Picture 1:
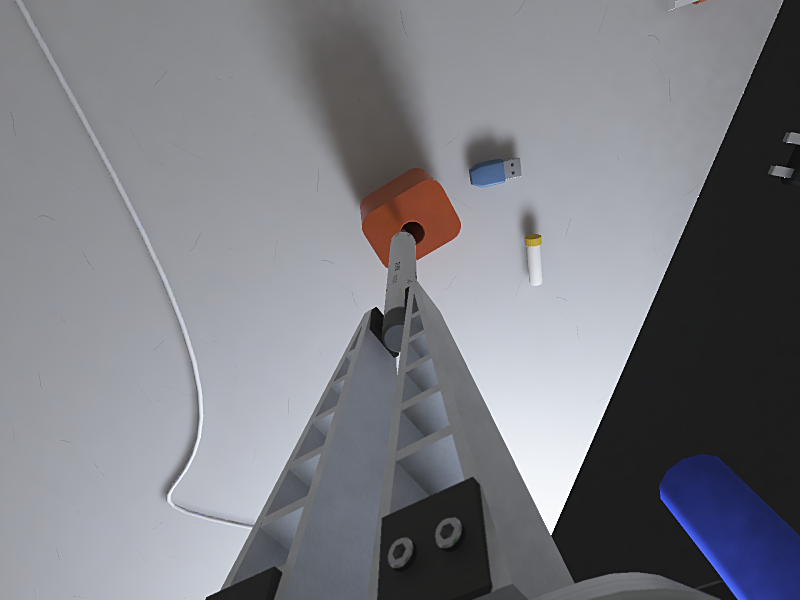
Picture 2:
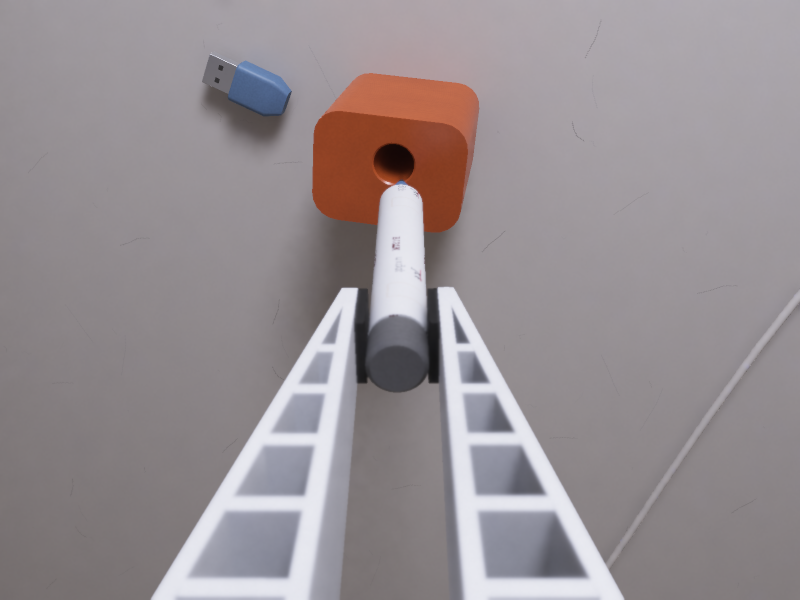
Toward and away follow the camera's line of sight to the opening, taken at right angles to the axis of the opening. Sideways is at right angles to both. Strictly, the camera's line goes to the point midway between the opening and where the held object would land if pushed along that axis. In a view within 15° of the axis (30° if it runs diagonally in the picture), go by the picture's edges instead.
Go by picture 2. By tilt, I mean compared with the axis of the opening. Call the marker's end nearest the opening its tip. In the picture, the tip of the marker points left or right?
left
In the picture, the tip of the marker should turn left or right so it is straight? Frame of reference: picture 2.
right
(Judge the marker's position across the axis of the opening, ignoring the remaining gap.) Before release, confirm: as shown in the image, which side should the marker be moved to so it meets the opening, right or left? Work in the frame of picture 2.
Left
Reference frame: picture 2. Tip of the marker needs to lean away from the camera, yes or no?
No
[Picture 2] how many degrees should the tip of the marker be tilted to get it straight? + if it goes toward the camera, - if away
+4°
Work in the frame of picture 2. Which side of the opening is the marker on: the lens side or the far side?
the far side
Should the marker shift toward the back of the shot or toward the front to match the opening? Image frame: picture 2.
Toward the front
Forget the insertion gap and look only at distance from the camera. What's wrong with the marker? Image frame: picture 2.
Too far from the camera.
